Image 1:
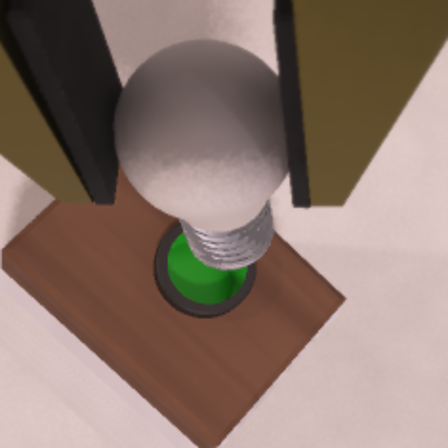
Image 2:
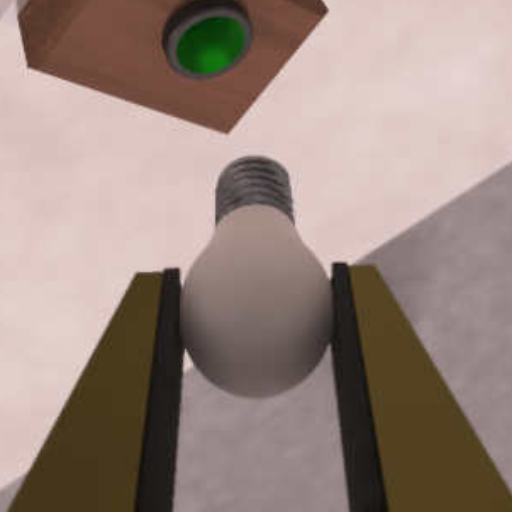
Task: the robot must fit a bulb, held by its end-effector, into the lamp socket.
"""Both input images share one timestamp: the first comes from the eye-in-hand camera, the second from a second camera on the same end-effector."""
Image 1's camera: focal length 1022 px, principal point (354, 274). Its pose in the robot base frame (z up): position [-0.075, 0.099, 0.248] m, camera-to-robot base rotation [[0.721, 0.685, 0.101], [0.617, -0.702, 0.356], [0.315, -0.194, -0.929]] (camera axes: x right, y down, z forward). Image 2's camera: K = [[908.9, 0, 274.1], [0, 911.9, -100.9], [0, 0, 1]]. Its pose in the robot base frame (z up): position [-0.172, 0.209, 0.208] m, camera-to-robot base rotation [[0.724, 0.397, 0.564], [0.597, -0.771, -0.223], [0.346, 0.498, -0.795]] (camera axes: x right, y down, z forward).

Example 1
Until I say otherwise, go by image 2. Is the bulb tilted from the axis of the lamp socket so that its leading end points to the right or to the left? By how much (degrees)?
14 degrees right

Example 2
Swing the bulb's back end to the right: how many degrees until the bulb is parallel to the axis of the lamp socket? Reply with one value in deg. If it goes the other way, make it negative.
14

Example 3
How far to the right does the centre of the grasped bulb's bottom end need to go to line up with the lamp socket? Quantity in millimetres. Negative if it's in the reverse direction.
3

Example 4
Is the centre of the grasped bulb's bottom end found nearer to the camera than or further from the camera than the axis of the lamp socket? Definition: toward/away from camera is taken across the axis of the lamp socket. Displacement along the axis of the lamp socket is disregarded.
Further

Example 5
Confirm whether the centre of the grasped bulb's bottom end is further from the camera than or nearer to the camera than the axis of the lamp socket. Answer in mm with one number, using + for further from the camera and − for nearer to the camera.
1

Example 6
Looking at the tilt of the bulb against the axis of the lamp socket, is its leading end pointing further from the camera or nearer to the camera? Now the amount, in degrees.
17 degrees further

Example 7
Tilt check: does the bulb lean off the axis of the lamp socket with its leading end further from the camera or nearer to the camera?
Further
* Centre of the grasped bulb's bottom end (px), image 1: (230, 231)
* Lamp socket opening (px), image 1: (207, 264)
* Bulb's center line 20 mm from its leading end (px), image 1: (211, 154)
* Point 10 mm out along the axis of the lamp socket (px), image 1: (219, 251)
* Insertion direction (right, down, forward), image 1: [-0.31, 0.19, 0.93]
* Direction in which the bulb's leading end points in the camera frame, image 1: [-0.01, 0.40, 0.91]
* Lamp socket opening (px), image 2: (211, 45)
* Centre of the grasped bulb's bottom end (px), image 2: (254, 185)
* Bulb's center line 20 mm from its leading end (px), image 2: (256, 281)
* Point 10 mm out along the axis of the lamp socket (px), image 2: (228, 81)
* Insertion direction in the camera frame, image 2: [-0.35, -0.50, 0.79]
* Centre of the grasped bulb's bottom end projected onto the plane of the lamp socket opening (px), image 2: (198, 57)
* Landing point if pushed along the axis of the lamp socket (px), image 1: (191, 276)
